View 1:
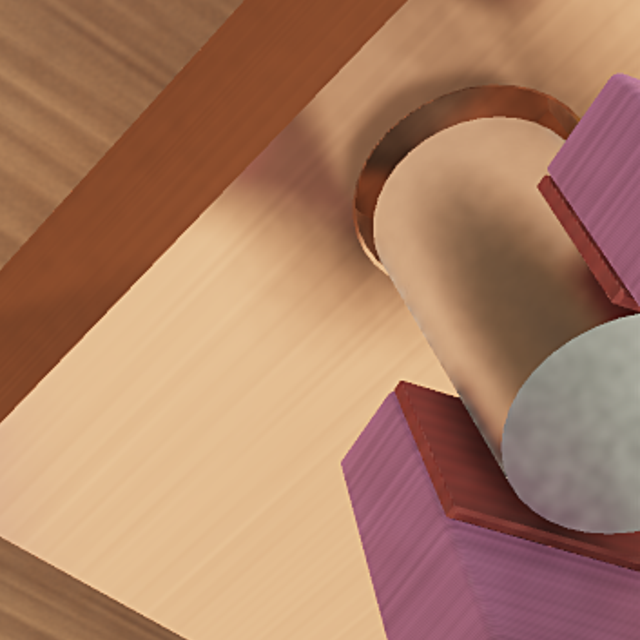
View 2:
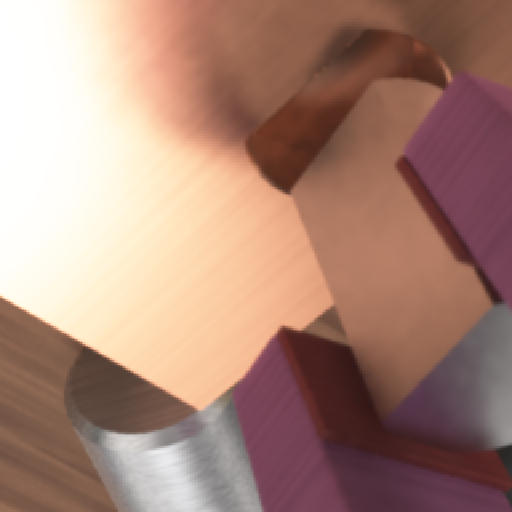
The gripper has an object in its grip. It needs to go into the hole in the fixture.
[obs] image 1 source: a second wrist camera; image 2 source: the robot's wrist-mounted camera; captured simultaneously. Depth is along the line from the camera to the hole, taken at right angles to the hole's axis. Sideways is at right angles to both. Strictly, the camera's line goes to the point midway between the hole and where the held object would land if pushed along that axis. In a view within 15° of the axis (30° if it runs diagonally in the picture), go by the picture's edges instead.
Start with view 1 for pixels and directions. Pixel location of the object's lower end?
[480, 214]

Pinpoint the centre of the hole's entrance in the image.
[474, 193]

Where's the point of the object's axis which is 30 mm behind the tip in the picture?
[622, 405]

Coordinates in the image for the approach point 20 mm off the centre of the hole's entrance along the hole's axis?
[553, 315]

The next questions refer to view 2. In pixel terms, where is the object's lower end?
[374, 152]

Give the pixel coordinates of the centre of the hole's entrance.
[348, 119]

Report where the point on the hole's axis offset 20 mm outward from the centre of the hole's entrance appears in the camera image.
[411, 230]

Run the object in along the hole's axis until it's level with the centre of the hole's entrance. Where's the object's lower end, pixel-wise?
[358, 126]

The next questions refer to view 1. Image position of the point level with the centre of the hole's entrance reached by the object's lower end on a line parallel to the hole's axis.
[461, 185]

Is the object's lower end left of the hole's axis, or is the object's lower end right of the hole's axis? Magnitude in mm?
left, 0.6 mm

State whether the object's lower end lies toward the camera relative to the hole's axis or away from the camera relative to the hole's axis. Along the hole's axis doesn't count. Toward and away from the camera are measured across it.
toward

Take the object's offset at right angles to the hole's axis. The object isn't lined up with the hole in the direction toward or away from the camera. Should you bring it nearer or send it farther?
Farther

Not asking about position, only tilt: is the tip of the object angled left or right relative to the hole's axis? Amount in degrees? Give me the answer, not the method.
left, 2 degrees

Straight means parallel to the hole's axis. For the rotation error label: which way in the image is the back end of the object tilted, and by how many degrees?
Right, 2°

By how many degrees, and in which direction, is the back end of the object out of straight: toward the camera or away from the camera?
3°, toward the camera

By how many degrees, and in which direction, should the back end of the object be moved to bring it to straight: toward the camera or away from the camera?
3°, away from the camera

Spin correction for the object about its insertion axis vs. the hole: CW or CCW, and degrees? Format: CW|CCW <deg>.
CW 16

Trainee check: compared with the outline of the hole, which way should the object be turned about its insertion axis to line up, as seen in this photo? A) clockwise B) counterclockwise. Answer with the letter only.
A

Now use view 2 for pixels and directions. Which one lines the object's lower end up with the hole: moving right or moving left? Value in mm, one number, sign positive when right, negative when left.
-0.6

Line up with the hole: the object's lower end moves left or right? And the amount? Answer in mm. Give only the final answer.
left, 0.6 mm
